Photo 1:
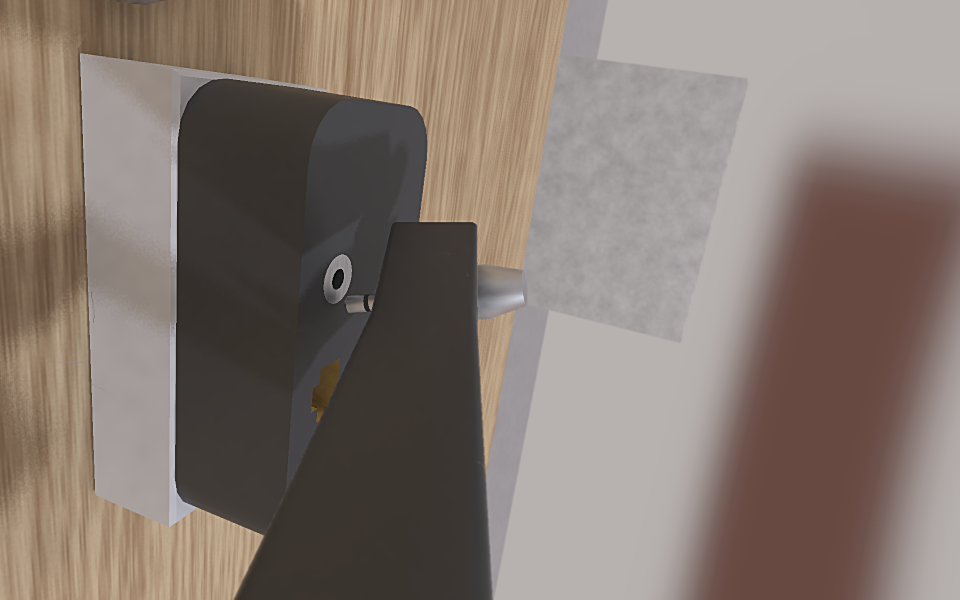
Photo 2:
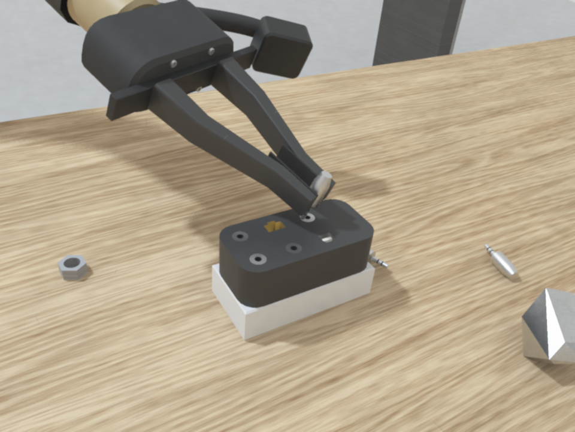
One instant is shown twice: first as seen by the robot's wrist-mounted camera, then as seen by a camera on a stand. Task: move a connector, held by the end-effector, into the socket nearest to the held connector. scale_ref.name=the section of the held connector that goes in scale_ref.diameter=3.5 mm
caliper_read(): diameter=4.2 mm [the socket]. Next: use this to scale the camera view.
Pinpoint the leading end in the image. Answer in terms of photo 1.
(346, 304)
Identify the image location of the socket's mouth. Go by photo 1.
(337, 279)
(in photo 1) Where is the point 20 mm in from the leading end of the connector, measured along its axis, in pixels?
(443, 295)
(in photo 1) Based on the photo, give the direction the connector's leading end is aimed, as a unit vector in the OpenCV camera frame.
[-0.97, 0.09, 0.21]
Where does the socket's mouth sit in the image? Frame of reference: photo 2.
(307, 217)
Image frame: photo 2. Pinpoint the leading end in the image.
(301, 218)
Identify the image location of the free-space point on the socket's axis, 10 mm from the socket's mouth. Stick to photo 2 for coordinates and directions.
(308, 204)
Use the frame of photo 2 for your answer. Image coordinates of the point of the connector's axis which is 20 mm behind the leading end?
(315, 194)
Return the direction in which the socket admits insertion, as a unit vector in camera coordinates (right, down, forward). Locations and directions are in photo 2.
[-0.08, 0.81, 0.58]
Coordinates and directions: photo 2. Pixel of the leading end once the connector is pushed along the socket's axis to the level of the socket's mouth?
(301, 220)
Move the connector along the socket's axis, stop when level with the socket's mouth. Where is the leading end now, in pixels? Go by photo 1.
(339, 302)
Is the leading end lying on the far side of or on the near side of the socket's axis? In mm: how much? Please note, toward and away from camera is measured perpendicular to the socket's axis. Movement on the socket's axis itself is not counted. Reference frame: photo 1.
3.1 mm to the far side
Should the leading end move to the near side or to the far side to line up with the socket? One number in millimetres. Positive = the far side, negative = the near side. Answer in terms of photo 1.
-3.1
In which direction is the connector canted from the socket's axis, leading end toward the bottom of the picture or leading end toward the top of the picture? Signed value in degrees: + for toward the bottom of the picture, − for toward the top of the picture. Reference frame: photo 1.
19
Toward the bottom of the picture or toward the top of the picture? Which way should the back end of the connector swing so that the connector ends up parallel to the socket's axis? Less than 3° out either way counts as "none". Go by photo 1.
Down
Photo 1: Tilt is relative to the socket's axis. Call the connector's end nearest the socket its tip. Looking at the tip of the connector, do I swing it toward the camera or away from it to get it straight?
Away
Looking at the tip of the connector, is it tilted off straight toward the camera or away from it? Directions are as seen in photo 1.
Toward
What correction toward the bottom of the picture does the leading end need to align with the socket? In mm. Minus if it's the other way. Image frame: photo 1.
-4.4
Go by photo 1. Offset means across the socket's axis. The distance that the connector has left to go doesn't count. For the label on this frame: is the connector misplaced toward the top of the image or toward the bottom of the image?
Bottom
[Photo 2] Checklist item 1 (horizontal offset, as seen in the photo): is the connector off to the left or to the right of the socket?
Left
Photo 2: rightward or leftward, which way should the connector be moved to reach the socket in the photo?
rightward
